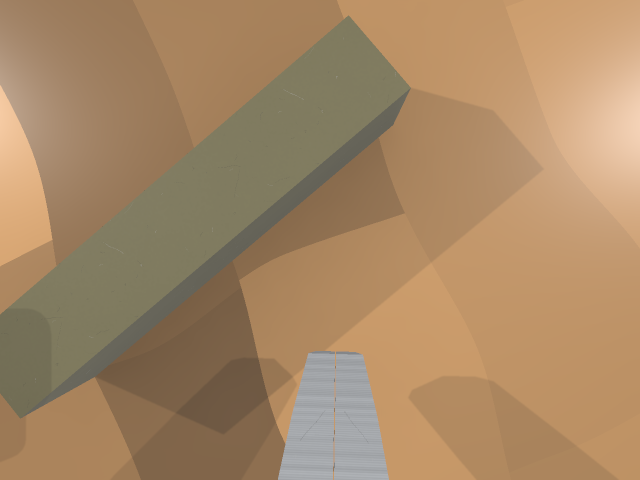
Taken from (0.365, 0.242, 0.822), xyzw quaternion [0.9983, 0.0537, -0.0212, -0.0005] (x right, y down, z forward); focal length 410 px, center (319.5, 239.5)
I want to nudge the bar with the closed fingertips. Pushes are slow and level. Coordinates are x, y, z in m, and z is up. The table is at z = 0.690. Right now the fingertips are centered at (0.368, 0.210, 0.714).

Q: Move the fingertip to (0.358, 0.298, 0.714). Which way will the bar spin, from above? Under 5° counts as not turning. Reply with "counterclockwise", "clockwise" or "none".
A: counterclockwise

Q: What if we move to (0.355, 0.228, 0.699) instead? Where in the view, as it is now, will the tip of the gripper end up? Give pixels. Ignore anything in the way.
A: (299, 282)

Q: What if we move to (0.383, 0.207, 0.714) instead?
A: (391, 380)

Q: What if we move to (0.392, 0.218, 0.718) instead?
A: (434, 346)

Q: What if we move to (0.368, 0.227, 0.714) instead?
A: (343, 298)
